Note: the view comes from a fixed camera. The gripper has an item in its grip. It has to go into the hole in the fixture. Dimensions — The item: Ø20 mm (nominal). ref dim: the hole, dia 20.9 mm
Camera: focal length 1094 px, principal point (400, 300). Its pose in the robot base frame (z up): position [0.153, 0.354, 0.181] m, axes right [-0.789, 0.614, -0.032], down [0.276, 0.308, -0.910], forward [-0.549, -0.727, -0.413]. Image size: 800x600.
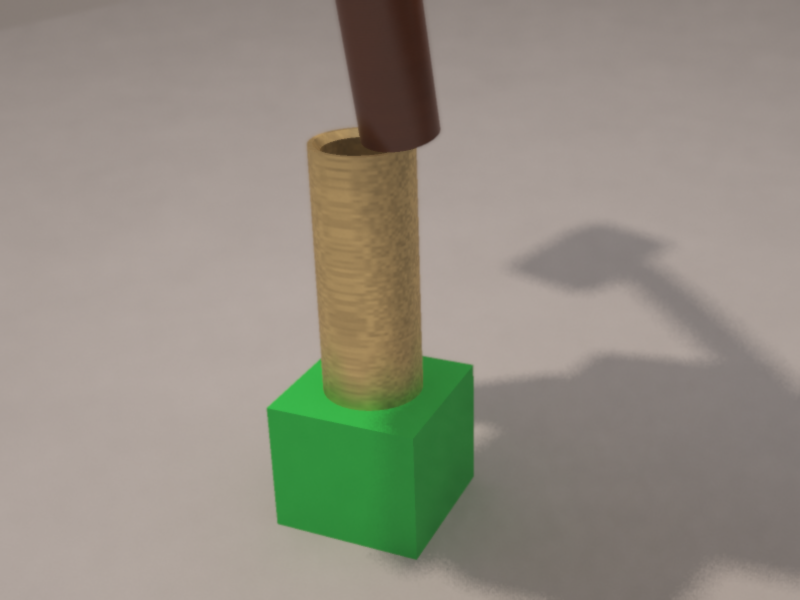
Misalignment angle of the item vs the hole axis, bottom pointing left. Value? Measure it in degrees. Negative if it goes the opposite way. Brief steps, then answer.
Bottom at (400, 133)
20 mm back along its center line: (388, 56)
If it were straight, that would be at (397, 51)
The difference has a component of 10.0 px left
At about 4.24 px/mm, that's 10.0 / 4.24 = 2.4 mm
Its back end leans asin(2.4 / 20) = 7° that way, so its bottom points right
So: -7
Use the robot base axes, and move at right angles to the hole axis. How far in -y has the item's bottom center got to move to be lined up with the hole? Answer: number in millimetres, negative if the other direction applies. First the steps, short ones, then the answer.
Move right ≈ -9.6 mm, along [-0.81, 0.59, 0.00]
Move away from the camera ≈ 2.0 mm, along [-0.59, -0.81, 0.00]
y: -9.6 × 0.59 + 2.0 × -0.81 = -7.3 mm
So: +7.3
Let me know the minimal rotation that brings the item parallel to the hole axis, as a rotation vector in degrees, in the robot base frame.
[3, -11, 0]
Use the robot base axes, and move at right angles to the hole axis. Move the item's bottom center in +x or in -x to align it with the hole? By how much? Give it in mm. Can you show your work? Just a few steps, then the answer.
Move right ≈ -9.6 mm, along [-0.81, 0.59, 0.00]
Move away from the camera ≈ 2.0 mm, along [-0.59, -0.81, 0.00]
x: -9.6 × -0.81 + 2.0 × -0.59 = 6.6 mm
So: +x, 6.6 mm
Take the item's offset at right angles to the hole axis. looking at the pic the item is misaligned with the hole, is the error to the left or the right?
to the right
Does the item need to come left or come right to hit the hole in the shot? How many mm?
Left, 9.6 mm
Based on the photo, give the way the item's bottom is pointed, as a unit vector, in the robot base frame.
[-0.18, -0.05, -0.98]
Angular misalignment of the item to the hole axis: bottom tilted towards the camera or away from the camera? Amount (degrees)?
Away, 9 degrees
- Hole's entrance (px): (361, 141)
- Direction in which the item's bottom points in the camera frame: [0.15, 0.83, 0.54]
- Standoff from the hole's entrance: 2.1 mm
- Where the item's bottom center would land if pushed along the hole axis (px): (400, 142)
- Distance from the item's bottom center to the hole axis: 9.8 mm
